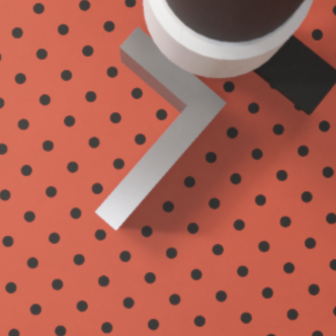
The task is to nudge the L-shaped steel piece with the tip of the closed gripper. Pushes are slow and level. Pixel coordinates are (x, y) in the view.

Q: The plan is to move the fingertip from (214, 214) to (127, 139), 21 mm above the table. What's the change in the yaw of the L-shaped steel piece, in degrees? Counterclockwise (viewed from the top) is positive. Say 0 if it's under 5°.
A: -21
